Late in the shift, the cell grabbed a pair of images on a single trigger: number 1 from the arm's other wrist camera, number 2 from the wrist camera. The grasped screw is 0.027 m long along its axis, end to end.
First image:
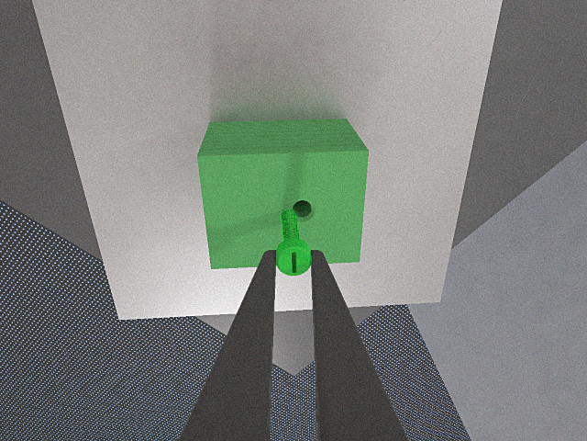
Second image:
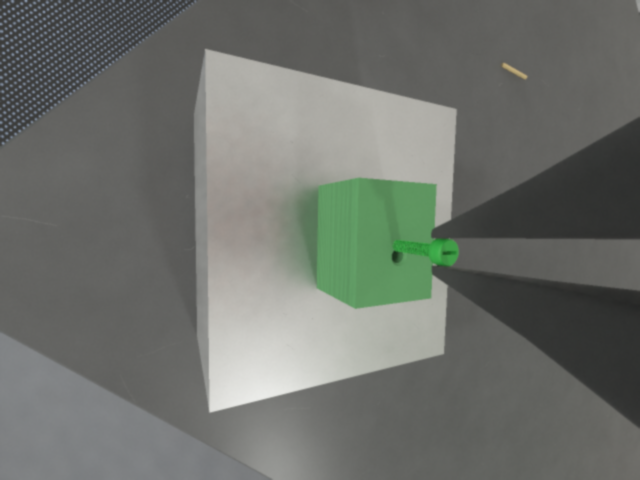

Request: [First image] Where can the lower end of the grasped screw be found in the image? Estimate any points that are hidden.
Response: (288, 215)
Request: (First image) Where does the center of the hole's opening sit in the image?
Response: (302, 210)
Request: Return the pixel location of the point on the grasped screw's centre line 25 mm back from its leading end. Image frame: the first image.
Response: (293, 259)
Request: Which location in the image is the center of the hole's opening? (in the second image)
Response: (399, 256)
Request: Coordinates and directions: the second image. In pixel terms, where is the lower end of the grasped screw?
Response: (397, 245)
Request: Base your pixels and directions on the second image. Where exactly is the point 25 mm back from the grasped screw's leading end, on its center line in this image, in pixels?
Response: (445, 252)
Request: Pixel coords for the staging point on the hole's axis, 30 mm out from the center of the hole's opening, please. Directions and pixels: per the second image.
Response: (459, 267)
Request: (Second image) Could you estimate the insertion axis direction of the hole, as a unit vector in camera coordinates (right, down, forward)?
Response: [-0.43, -0.08, 0.90]
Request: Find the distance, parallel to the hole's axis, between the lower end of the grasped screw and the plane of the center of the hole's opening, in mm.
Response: 0 mm
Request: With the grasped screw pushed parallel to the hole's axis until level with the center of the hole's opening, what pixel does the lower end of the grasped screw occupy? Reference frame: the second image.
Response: (396, 245)
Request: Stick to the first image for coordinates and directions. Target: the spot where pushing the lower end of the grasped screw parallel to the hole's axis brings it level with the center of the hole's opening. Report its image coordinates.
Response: (288, 215)
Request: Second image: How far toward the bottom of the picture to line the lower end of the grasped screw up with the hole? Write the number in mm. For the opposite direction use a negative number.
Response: 4
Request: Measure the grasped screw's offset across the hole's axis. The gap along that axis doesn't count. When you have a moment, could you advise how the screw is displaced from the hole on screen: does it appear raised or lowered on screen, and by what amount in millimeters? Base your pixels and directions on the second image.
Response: Raised, 4 mm
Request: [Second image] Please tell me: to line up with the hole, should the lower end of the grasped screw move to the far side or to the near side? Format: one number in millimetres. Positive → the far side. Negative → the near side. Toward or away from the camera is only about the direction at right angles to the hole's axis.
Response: 2
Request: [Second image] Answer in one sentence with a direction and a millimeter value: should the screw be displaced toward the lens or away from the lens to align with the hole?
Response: It should be displaced 2 mm away from the lens.
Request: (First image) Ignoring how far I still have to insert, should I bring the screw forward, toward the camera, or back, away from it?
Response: I should bring it forward.
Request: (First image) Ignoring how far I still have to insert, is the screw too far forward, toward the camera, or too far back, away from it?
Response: It's too far back.
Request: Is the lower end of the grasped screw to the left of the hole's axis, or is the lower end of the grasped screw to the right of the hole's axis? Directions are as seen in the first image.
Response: Left
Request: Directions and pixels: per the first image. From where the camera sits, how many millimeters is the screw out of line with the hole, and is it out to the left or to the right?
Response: 5 mm, to the left
